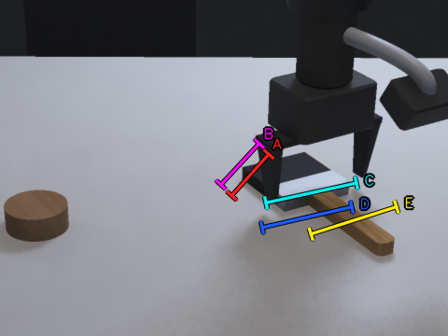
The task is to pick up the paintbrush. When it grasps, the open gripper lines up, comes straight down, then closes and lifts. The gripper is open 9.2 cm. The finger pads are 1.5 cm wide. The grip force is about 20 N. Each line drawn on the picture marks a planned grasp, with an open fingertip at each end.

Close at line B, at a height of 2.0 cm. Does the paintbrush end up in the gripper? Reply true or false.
false
